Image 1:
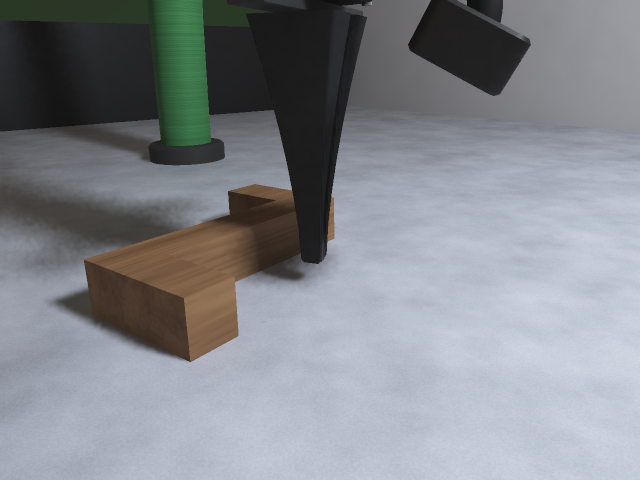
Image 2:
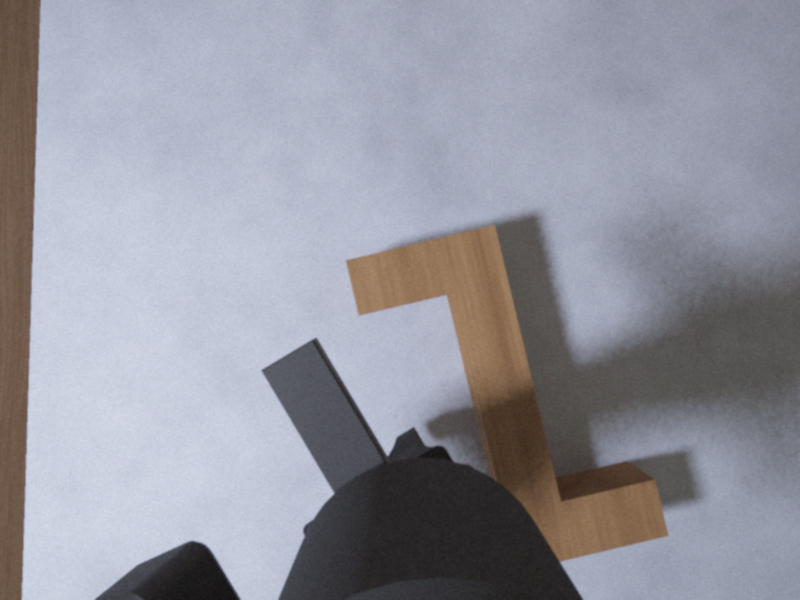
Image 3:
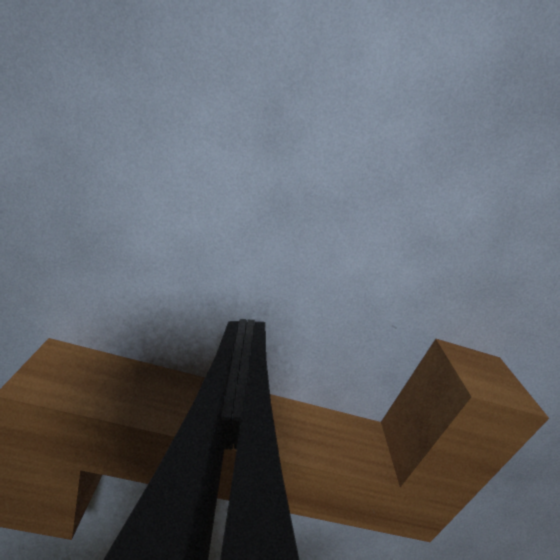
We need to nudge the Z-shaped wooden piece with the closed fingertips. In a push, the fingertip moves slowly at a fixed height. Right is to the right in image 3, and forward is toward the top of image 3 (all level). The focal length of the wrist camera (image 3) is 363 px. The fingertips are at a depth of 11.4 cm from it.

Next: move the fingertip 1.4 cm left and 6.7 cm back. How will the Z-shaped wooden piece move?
It slides, and turns counterclockwise by about 20° (seen from above).

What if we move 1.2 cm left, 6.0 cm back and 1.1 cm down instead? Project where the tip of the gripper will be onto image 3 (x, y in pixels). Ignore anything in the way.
(226, 434)
